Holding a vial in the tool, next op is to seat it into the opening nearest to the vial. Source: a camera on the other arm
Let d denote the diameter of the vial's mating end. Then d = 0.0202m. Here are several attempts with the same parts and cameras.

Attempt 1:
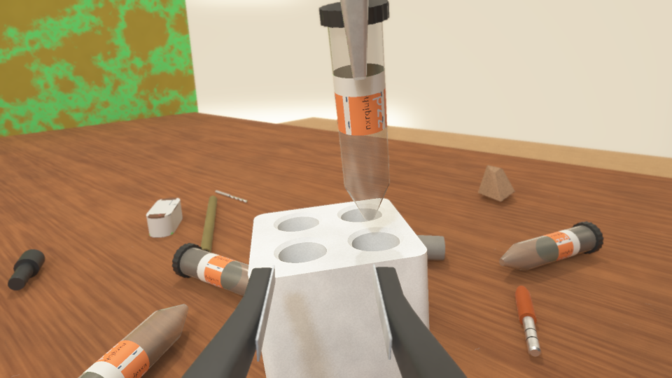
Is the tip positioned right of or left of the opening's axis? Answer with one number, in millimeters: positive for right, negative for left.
-2.0
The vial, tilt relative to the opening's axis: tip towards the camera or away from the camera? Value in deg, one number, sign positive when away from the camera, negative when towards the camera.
12
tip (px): [369, 216]
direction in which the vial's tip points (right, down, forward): [0.10, 0.86, 0.50]

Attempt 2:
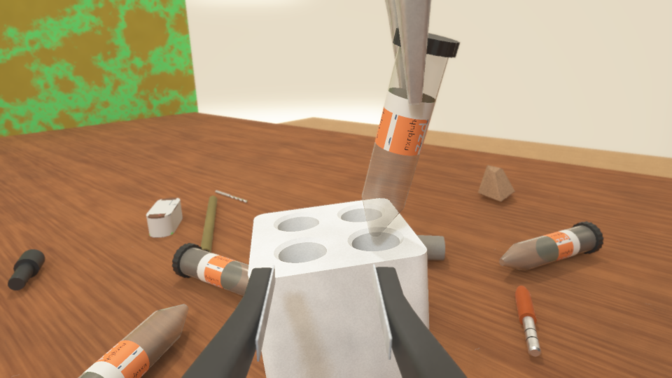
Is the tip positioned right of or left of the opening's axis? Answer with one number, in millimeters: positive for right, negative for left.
-0.4
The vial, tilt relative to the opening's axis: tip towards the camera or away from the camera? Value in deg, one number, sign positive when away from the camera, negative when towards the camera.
7
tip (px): [374, 233]
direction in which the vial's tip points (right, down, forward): [-0.19, 0.88, 0.43]

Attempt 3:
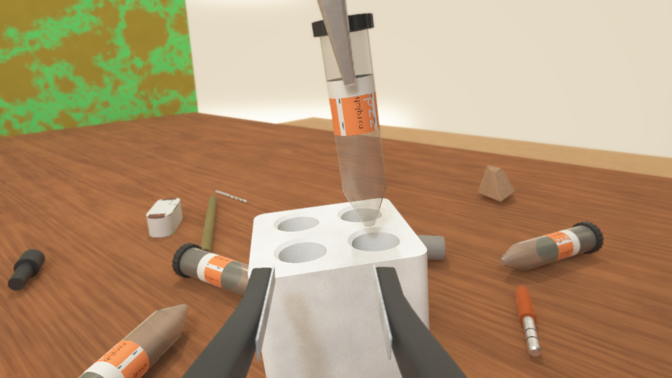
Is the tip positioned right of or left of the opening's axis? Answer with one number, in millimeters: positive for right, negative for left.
-2.2
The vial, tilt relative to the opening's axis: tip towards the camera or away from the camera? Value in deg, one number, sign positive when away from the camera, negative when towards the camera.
0
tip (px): [369, 224]
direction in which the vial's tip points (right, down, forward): [0.15, 0.94, 0.30]

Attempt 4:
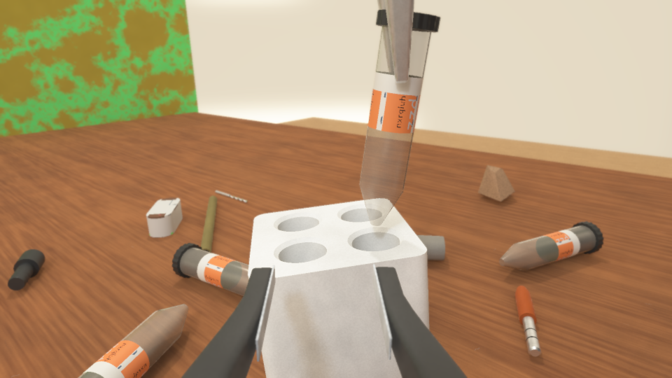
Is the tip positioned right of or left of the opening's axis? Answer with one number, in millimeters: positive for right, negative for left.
0.6
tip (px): [375, 223]
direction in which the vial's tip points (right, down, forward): [-0.12, 0.94, 0.32]

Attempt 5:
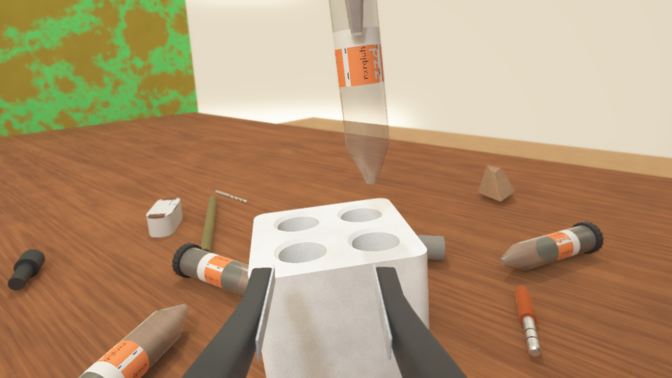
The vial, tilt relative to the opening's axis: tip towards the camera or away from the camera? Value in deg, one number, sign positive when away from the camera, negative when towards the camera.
-3
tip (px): [372, 182]
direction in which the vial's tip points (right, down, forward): [0.12, 0.96, 0.27]
